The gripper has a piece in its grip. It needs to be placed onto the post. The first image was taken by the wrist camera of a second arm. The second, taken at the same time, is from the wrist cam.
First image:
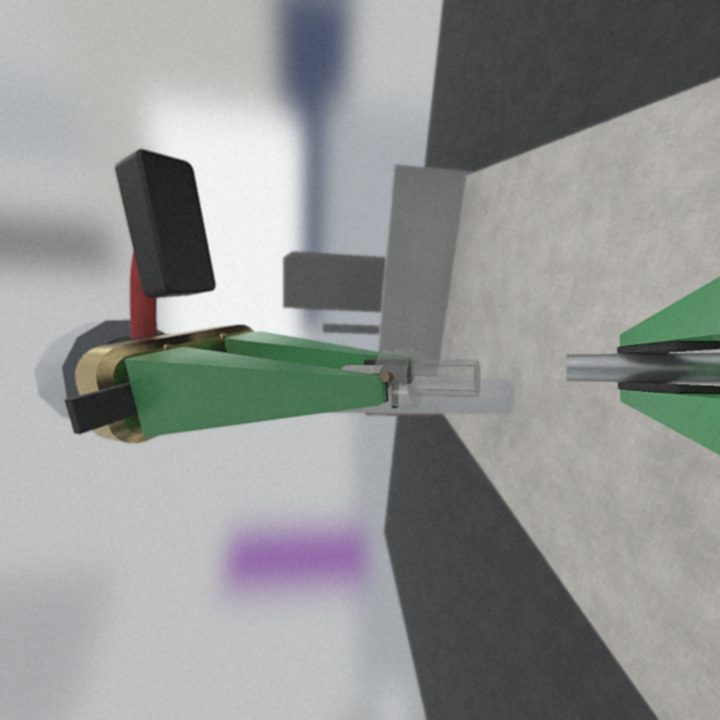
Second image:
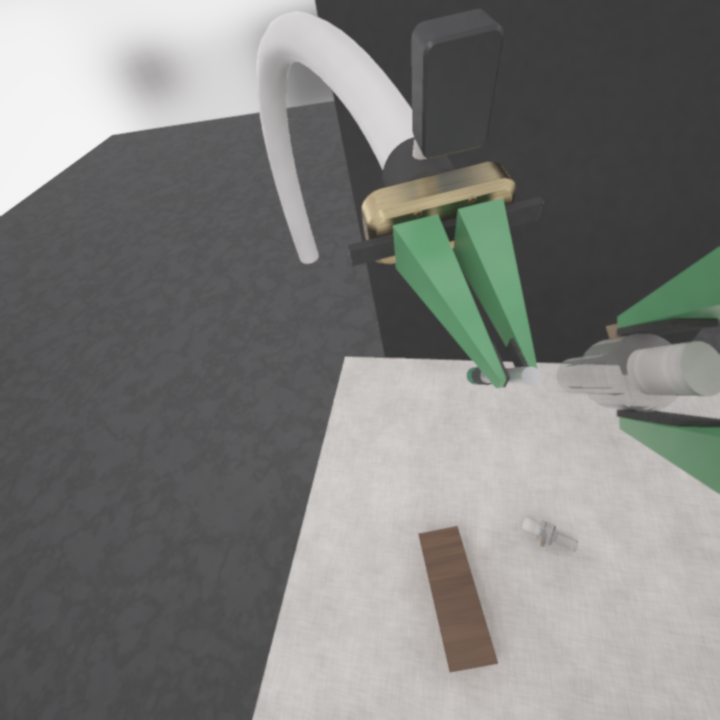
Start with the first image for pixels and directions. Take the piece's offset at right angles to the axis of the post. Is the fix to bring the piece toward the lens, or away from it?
Toward the lens, 1 mm.

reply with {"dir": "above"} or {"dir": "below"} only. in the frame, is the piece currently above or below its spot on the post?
{"dir": "below"}

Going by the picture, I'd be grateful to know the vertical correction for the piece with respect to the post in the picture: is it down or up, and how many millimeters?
Up, 4 mm

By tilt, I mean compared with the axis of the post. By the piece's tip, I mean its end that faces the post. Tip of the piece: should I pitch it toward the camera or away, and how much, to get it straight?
Toward, 2.1°

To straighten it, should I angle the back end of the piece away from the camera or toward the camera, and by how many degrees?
Away from the camera, 2.1 degrees
